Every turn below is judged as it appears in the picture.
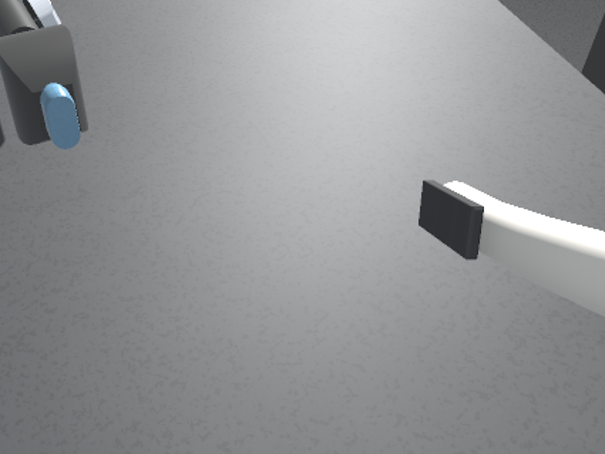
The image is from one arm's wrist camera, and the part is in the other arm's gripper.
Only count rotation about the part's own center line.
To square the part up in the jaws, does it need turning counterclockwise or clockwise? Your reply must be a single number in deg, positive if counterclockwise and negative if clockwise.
+18

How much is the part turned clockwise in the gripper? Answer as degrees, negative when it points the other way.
+18
